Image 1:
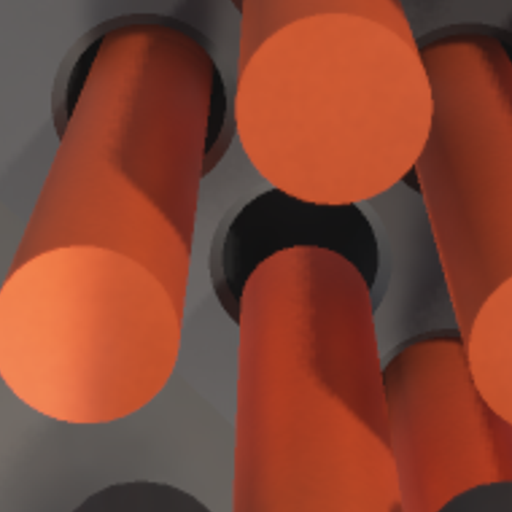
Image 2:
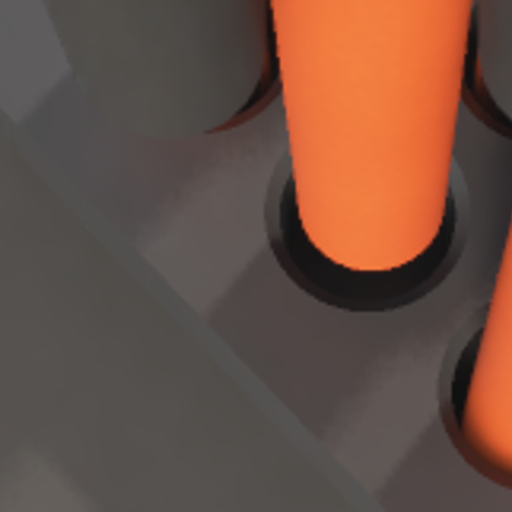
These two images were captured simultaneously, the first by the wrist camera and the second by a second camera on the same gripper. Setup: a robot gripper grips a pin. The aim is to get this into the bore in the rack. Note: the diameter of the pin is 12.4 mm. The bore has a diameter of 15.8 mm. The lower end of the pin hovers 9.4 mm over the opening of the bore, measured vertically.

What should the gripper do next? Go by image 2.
Move the pin 1.3 mm toward the top of the picture. Then guide it straight in.
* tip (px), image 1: (305, 307)
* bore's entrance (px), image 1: (300, 262)
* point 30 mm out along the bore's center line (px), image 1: (306, 377)
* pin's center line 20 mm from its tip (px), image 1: (310, 388)
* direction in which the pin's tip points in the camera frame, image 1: [0.00, -0.30, 0.95]
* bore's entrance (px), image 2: (367, 211)
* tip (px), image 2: (371, 199)
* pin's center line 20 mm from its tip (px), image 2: (371, 132)
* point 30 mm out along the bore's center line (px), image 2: (367, 113)
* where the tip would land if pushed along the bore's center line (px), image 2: (371, 225)
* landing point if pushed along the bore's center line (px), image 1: (303, 275)
